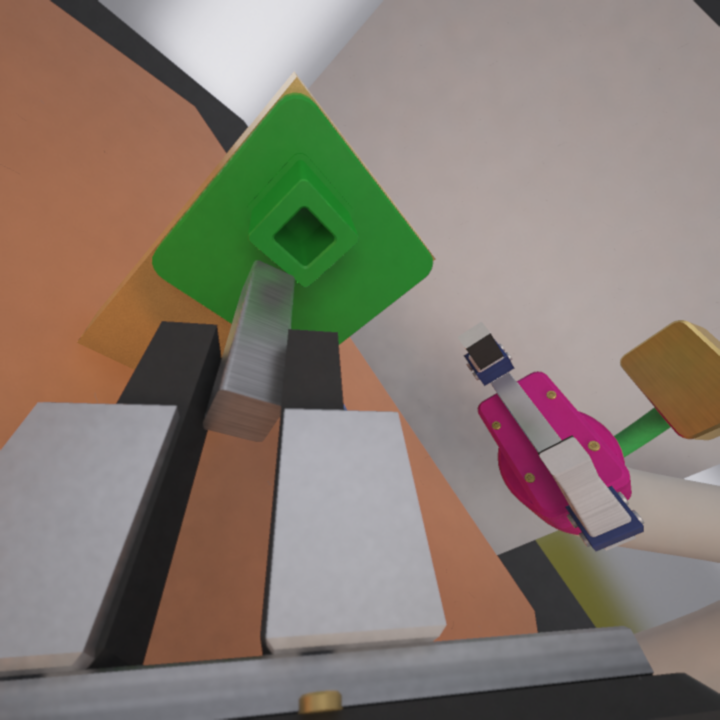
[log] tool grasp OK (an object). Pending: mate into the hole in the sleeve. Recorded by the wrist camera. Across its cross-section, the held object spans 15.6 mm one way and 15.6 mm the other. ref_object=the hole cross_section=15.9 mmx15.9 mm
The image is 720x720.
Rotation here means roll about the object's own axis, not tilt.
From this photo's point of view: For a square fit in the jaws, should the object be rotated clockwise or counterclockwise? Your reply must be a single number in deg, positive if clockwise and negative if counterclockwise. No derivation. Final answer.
-22

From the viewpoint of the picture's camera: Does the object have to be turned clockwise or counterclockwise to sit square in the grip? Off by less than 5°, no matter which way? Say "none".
Counterclockwise
